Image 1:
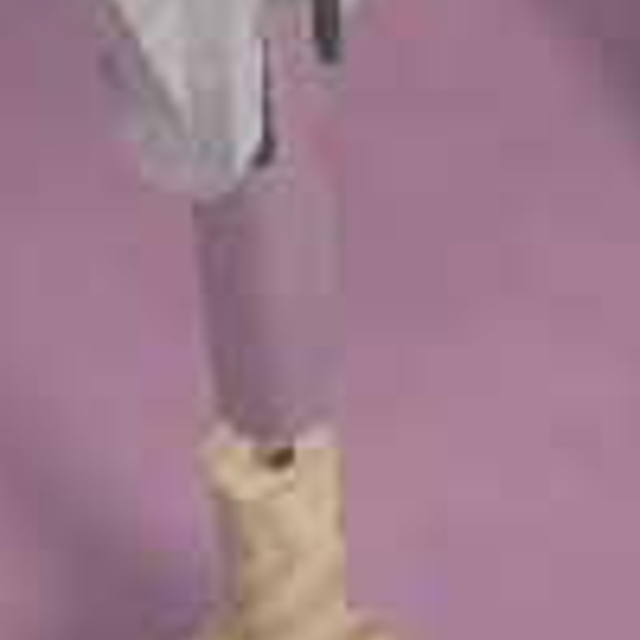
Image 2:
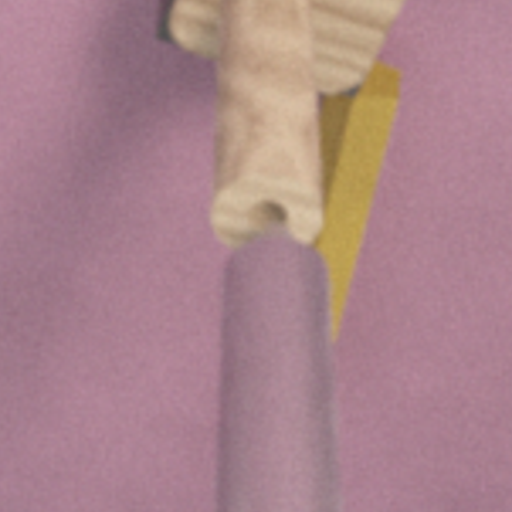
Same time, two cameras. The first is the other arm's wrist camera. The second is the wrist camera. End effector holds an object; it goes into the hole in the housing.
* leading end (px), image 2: [275, 231]
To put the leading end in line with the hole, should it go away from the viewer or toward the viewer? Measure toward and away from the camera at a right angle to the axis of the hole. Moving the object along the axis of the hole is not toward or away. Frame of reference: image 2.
away
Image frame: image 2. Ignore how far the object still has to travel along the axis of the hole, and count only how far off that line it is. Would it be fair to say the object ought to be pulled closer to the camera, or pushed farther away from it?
pushed
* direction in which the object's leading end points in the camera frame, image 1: [0.15, 0.64, 0.75]
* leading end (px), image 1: [281, 438]
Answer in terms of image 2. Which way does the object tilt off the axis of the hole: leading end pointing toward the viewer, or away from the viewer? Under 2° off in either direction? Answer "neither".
neither
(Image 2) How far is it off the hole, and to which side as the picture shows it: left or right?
1 mm to the right
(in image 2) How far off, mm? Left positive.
-1 mm
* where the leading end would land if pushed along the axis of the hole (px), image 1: [283, 464]
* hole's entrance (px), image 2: [266, 216]
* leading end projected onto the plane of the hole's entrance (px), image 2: [275, 205]
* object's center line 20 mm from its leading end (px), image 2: [277, 377]
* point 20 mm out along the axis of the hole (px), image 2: [267, 357]
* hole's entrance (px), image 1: [271, 451]
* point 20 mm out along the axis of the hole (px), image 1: [257, 314]
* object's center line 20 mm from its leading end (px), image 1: [267, 295]
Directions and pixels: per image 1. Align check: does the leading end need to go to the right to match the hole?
no
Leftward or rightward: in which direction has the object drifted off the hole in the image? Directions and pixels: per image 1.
Rightward
